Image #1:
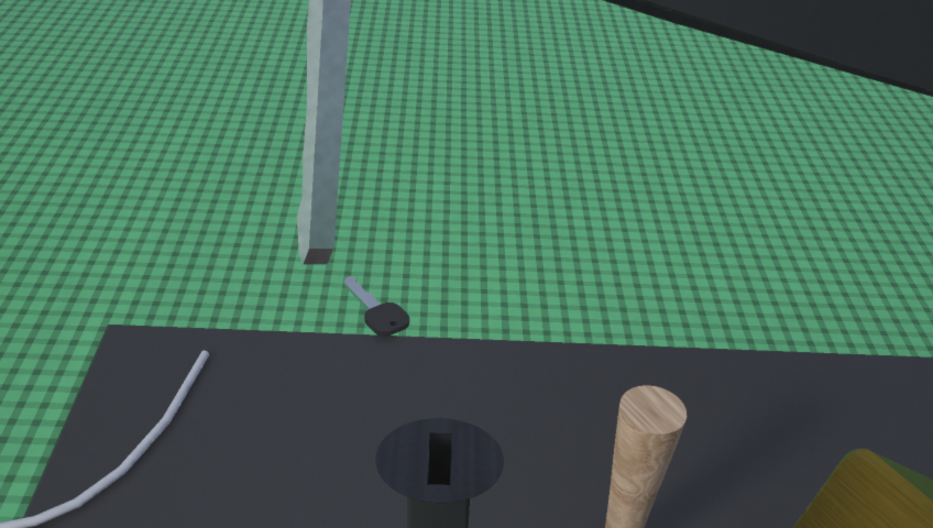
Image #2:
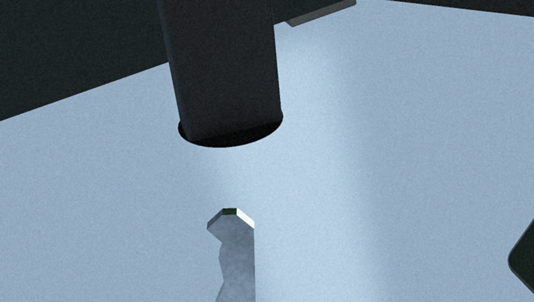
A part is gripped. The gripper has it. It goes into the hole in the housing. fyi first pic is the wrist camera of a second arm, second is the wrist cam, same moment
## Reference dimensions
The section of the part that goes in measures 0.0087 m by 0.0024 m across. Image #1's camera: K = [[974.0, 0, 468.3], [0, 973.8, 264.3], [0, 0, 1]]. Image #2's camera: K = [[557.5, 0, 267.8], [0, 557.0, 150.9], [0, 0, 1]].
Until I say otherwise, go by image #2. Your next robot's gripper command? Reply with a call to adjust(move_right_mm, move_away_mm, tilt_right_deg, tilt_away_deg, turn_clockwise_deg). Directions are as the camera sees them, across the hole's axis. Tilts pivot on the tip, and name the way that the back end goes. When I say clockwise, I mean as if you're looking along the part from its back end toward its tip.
adjust(2.3, -13.4, 6, 5, 16)
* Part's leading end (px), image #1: [312, 259]
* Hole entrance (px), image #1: [439, 458]
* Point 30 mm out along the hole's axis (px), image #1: [447, 224]
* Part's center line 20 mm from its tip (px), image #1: [324, 63]
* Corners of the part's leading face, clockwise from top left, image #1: [299, 254], [322, 254], [326, 264], [302, 264]
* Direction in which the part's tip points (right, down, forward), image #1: [-0.12, 0.92, 0.38]
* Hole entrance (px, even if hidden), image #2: [230, 120]
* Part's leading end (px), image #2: [229, 211]
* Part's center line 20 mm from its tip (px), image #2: [233, 298]
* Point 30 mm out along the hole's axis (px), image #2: [253, 278]
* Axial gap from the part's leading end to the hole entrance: 25.5 mm
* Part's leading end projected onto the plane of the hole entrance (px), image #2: [209, 83]
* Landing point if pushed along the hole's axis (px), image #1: [321, 455]
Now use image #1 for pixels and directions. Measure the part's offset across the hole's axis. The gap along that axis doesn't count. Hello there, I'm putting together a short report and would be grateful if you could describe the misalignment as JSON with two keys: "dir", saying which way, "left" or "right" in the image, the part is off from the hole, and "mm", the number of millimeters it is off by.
{"dir": "left", "mm": 13.5}
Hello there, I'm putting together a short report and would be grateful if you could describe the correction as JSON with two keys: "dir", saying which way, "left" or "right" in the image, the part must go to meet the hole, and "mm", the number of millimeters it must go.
{"dir": "right", "mm": 13.5}
